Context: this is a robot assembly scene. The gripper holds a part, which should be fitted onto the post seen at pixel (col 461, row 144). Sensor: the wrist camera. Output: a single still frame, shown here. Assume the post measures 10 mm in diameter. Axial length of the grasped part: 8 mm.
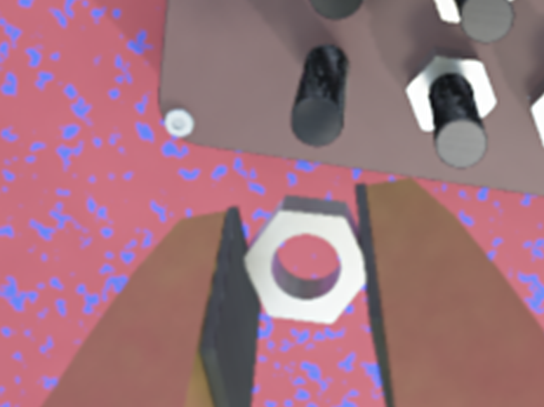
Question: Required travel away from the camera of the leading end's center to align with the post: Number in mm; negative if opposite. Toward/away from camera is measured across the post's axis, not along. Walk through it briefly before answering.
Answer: Leading end at (310, 247), post at (461, 144)
Gap along the axis ≈ 31.3 mm
Pushed straight on, it lands at (322, 167)
Its miss has a component of 19.8 px away from the camera
Scale that way ≈ 5.07 px/mm
Offset = 19.8 / 5.07 = 3.9 mm
Answer: -3.9
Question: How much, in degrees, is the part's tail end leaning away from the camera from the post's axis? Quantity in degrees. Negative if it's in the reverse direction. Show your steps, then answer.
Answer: Leading end at (310, 247)
10 mm back along its center line: (305, 271)
If it were straight, that would be at (305, 279)
The difference has a component of 8.3 px towards the camera
At about 6.2 px/mm, that's 8.3 / 6.2 = 1.3 mm
Its tail end leans asin(1.3 / 10) = 7° that way, so its leading end points away from the camera
Answer: -7
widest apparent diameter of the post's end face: 53 px
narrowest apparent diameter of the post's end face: 48 px
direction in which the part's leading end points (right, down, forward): [-0.01, -0.19, 0.98]
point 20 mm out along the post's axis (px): (471, 189)
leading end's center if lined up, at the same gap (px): (477, 220)
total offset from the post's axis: 25.8 mm
